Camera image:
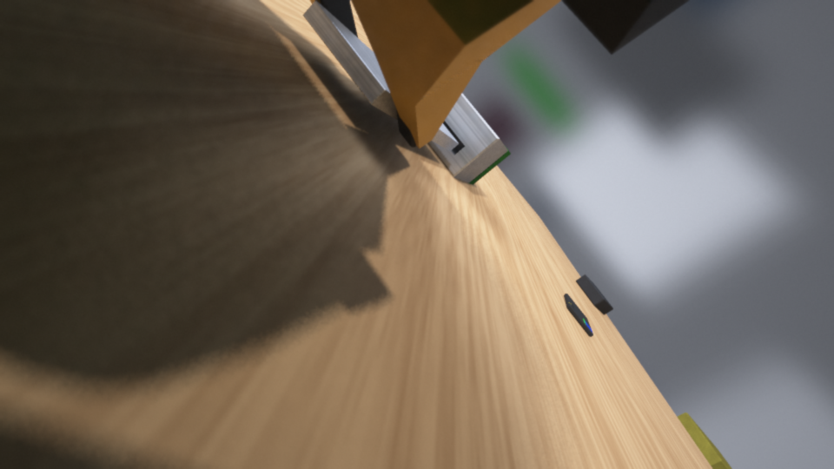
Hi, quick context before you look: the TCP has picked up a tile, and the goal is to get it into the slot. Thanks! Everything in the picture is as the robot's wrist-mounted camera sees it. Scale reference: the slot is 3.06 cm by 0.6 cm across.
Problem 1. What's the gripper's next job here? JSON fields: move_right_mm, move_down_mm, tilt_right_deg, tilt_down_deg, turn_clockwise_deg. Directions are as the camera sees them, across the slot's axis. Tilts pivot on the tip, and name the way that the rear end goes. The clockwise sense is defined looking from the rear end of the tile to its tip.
{"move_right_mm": 0.2, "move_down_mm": -0.2, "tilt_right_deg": 0, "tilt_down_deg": 0, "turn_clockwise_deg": 0}
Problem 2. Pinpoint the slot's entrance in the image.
(438, 124)
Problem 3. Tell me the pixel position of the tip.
(433, 120)
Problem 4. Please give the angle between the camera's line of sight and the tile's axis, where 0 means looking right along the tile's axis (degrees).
21
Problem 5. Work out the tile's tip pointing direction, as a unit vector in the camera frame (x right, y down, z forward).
[0.31, -0.04, 0.95]
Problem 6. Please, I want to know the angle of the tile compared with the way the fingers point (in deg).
23
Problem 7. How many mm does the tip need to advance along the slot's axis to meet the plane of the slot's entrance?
7.3 mm
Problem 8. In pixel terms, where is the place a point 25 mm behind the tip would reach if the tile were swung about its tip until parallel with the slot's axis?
(413, 105)
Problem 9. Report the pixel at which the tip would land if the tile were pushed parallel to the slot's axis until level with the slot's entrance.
(438, 124)
